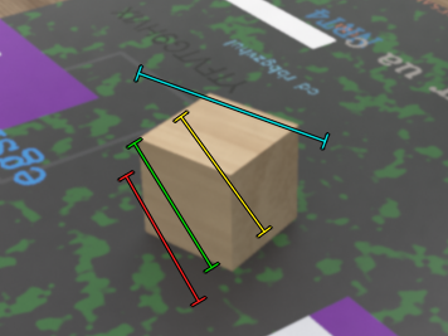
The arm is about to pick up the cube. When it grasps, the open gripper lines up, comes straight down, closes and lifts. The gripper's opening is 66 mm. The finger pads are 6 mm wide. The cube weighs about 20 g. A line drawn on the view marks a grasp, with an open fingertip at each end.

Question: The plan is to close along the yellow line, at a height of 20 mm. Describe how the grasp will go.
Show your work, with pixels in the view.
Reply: Open fingertips: [180, 116] and [264, 231]
Way in: clear.
The fingers overlap it by 12 mm from their tips.
Width at the pads: 40 mm
Once gripped, the pads press on it about 20° from head-on.
Weight: about 20 g
Center of mass: [220, 179], 1 mm horizontally from the middle of where it's gripped
The pads can hold that.
Answer: It's held firmly, and lifts cleanly.
